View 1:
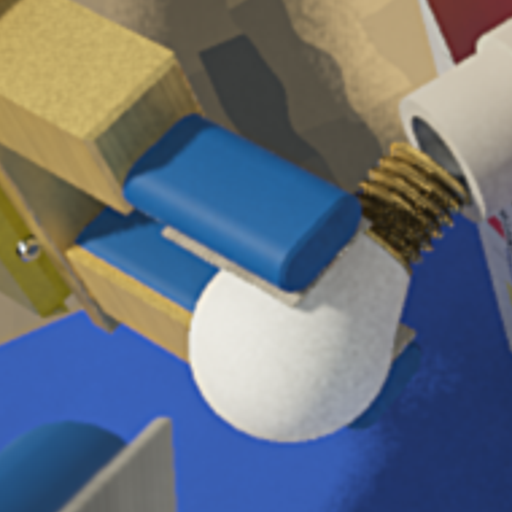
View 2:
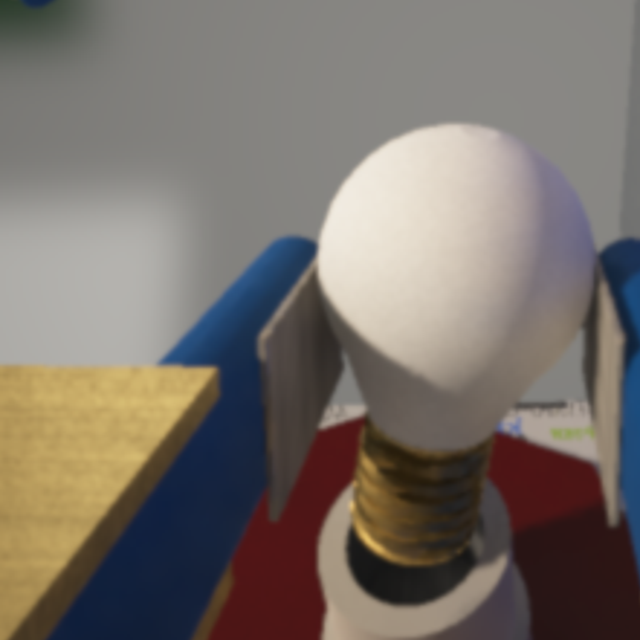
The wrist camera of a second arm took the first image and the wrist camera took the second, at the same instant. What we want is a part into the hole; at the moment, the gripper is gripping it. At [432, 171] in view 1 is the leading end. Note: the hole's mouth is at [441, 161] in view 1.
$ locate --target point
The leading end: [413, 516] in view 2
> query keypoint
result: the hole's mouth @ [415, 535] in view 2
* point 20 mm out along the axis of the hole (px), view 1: [343, 223]
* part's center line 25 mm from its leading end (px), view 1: [339, 285]
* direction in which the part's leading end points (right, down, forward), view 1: [0.58, -0.75, 0.31]
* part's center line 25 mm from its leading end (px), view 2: [442, 348]
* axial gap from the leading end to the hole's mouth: 2 mm
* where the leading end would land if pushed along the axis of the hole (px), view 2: [415, 528]
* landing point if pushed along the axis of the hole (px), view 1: [444, 164]
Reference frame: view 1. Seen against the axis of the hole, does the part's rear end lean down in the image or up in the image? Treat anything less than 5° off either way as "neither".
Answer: down
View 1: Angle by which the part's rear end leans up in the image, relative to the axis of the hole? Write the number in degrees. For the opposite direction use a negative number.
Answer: -18
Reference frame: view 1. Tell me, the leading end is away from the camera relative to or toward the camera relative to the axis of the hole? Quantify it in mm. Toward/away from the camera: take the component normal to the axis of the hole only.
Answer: 1 mm toward
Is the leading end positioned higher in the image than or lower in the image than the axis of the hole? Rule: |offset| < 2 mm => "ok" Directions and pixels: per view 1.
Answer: ok
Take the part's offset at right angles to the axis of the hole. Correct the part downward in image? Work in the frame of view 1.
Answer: No
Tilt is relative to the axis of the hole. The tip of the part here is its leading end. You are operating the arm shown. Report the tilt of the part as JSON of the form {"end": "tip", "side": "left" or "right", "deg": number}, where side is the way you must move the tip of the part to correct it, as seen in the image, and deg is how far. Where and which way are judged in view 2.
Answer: {"end": "tip", "side": "right", "deg": 15}
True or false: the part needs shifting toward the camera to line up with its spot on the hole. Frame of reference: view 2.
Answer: True
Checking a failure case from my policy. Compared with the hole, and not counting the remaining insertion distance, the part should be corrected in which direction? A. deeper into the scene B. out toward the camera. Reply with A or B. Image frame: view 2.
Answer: B
